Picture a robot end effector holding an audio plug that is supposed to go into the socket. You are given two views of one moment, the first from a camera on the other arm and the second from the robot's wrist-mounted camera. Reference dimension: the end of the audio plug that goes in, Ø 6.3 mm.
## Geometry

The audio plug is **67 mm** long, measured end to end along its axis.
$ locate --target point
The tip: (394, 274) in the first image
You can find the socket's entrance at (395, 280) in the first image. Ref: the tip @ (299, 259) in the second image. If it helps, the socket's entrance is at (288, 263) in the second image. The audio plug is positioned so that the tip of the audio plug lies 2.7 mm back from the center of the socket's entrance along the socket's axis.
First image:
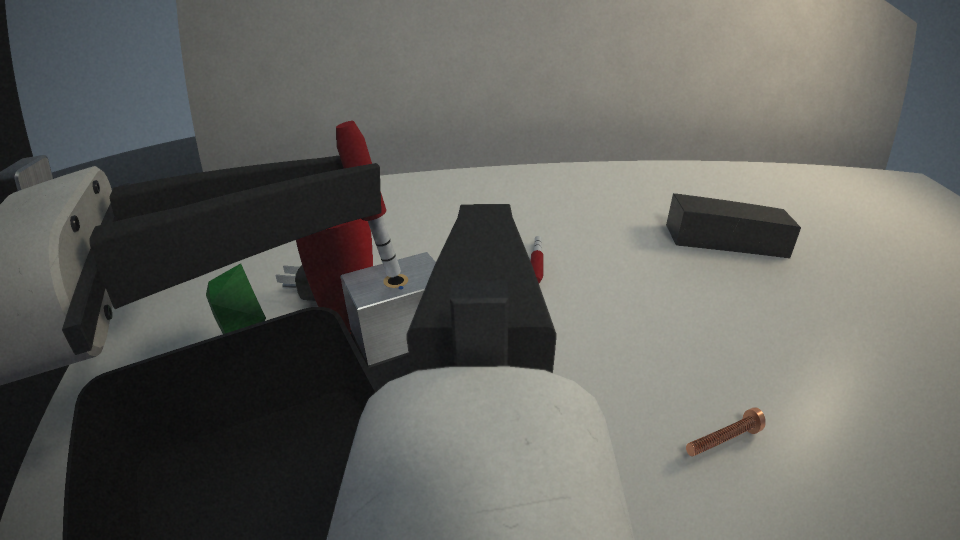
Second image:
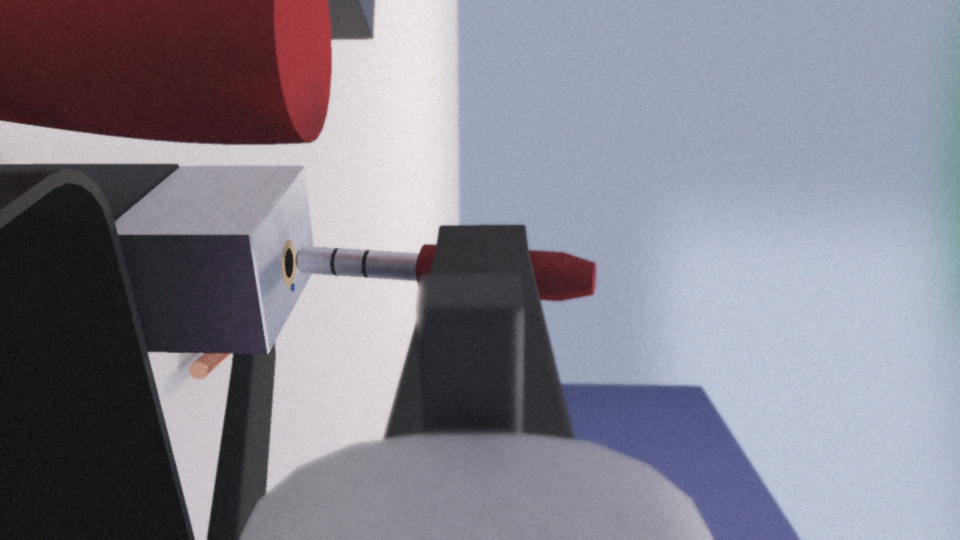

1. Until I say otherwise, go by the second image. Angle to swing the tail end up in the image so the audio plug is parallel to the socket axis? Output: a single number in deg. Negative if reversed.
3
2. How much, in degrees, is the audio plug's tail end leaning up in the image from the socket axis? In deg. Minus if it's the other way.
-3
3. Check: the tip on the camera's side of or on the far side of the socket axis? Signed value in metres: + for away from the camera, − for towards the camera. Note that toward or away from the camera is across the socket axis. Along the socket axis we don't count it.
-0.0004
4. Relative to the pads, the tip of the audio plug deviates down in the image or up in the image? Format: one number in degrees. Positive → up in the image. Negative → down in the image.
-3
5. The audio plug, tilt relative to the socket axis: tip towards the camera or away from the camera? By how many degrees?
away, 11°
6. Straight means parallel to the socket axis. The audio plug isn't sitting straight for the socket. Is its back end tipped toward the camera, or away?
Toward
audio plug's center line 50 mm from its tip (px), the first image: (358, 167)
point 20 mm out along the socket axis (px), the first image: (391, 239)
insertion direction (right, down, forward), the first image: [-0.01, 0.84, 0.55]
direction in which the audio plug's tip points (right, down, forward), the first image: [0.17, 0.79, 0.60]
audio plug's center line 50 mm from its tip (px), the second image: (512, 273)
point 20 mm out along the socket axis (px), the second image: (374, 263)
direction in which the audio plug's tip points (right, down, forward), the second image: [-0.97, -0.06, 0.25]
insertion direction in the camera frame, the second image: [-1.00, -0.01, 0.07]
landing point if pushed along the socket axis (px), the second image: (288, 259)
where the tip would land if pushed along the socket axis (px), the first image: (394, 279)
